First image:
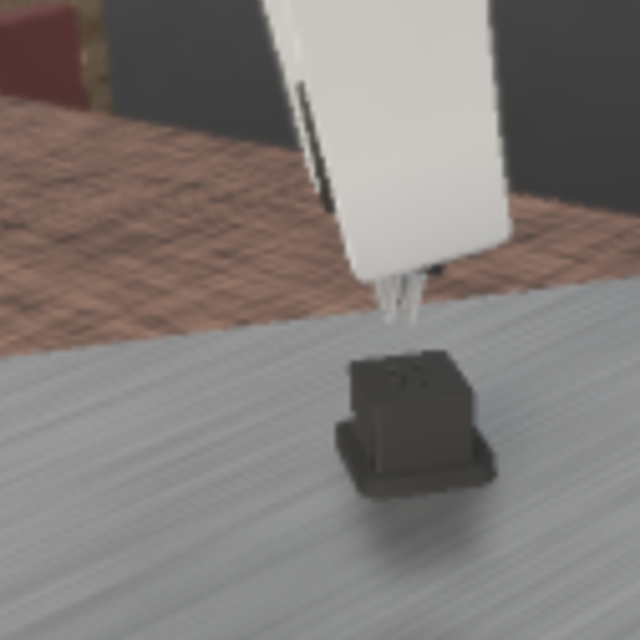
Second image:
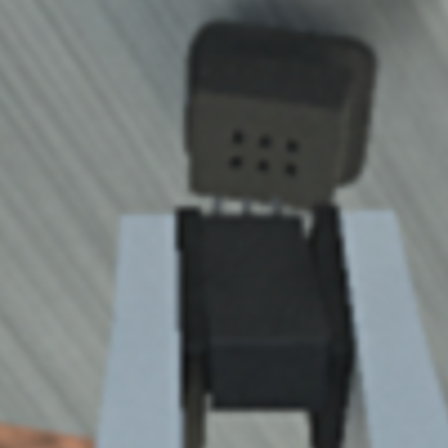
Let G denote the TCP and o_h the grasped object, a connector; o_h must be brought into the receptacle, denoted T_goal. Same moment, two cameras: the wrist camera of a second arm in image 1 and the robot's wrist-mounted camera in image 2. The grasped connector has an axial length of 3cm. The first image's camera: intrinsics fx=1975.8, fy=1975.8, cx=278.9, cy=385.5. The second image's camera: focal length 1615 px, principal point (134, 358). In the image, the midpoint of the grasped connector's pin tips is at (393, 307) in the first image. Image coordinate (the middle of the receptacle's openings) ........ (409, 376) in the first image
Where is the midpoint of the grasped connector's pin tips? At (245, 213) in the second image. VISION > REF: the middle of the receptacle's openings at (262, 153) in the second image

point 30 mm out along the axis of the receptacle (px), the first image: (394, 105)
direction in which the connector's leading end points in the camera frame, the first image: [-0.15, 0.83, 0.53]
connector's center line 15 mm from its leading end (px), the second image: (255, 288)
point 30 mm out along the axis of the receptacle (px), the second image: (197, 356)
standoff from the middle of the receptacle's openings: 8 mm
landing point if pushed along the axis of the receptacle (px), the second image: (260, 165)
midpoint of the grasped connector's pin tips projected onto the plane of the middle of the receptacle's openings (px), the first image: (397, 378)
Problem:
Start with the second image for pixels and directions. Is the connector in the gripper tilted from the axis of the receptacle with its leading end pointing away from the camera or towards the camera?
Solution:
away
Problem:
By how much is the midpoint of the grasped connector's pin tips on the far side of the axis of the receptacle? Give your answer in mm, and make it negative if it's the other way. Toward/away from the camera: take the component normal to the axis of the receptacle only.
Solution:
1
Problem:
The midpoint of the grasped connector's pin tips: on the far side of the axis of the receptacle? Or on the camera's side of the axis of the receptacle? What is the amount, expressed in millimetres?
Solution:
1 mm to the far side
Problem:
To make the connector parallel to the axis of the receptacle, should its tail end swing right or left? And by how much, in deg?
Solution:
10° left
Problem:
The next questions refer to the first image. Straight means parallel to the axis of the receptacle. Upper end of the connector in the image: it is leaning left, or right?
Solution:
right
